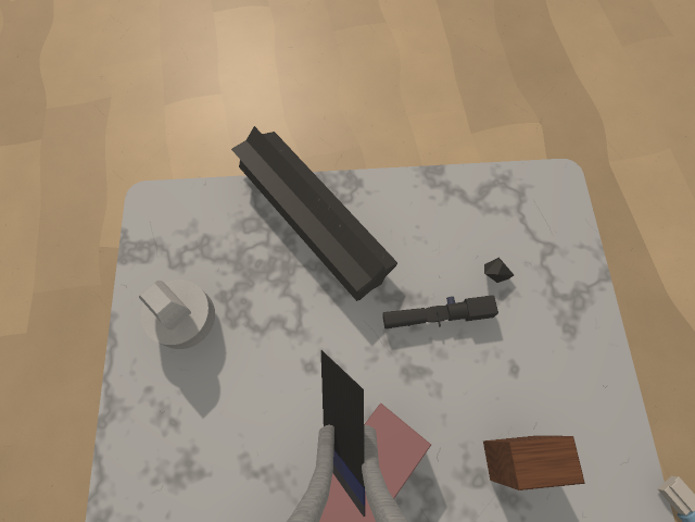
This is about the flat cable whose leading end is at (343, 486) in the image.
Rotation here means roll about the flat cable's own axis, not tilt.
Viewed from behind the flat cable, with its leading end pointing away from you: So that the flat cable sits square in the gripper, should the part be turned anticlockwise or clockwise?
clockwise

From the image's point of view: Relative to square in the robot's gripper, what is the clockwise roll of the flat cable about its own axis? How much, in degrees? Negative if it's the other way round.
-27

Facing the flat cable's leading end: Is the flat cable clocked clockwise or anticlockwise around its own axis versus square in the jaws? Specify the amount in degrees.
27° clockwise

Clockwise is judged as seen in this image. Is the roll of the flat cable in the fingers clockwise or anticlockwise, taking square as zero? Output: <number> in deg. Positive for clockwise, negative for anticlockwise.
-27
